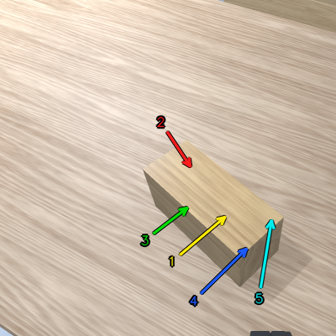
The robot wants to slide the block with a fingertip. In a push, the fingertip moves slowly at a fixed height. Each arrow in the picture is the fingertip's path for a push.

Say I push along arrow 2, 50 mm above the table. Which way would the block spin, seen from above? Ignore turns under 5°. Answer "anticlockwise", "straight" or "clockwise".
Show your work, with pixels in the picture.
The push goes from (167, 132) to (190, 166).
In the picture, it goes mostly down.
The center of mass is at (212, 210). Projected to the push's height, it's at (210, 197).
The push's line passes through the center of mass.
Pushing down, through the center of mass, slides it with almost no turn.
Answer: straight
